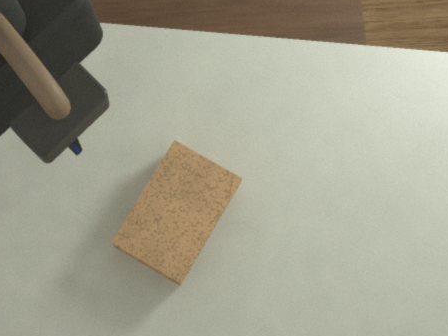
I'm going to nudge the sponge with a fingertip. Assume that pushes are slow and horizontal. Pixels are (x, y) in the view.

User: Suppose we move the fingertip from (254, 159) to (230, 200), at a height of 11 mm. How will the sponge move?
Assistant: It slides, and turns clockwise by about 10° (seen from above).

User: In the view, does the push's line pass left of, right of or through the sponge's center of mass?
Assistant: Right of it

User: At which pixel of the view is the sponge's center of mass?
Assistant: (177, 213)

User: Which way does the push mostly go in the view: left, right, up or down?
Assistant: down
